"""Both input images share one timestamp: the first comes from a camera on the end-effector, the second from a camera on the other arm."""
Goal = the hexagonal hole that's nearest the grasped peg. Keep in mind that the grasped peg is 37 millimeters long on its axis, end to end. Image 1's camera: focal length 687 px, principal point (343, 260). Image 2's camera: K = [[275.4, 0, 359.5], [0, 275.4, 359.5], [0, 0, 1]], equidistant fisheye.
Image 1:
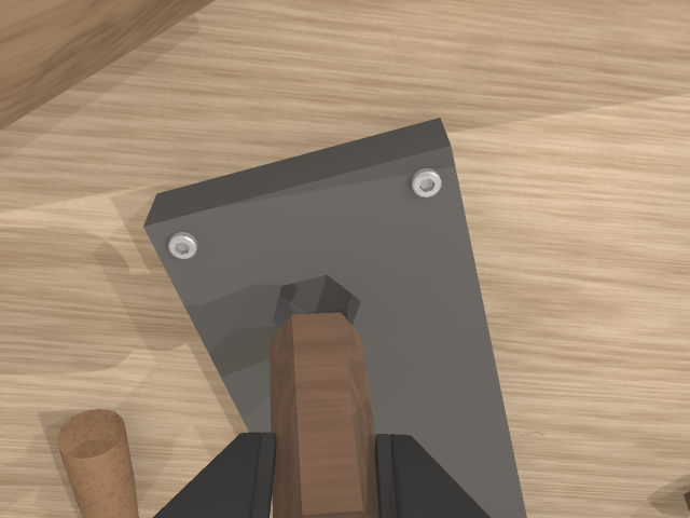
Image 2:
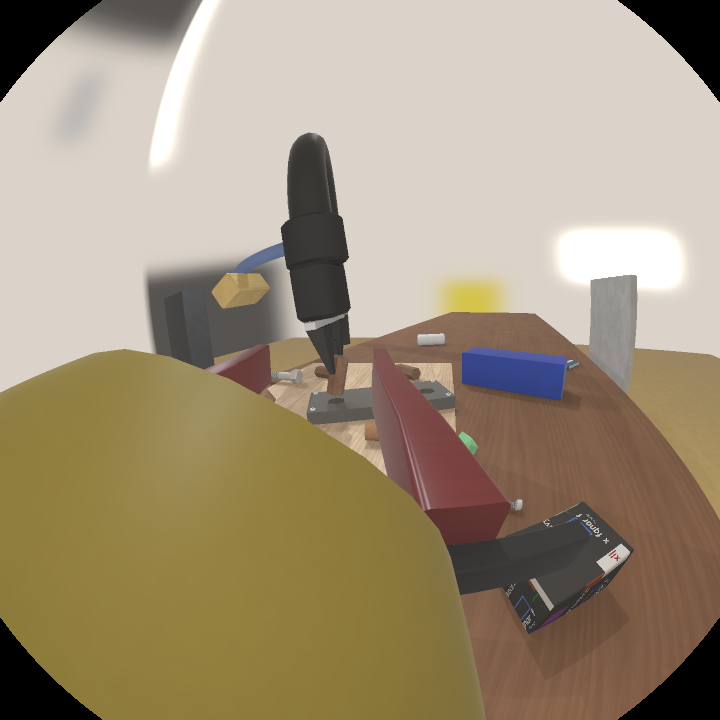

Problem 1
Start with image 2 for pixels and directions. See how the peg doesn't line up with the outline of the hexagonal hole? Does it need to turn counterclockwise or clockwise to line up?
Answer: counterclockwise
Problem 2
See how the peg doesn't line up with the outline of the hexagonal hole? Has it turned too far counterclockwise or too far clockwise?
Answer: clockwise
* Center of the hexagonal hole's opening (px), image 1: (316, 311)
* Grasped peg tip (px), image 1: (315, 338)
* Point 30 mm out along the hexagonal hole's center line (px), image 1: (315, 426)
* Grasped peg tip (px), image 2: (335, 392)
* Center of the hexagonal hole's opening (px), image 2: (336, 400)
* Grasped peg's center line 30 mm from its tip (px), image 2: (339, 363)
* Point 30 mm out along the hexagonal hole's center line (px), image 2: (333, 371)
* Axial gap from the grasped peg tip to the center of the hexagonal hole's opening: 8.5 mm
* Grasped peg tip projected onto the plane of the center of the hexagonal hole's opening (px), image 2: (336, 400)
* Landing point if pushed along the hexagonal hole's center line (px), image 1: (315, 310)
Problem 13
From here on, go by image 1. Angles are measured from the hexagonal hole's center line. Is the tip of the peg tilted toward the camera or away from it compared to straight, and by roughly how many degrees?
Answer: Toward the camera, 13°
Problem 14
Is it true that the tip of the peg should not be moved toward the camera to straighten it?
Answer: Yes
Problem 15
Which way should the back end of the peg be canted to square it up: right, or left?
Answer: It should be canted left.
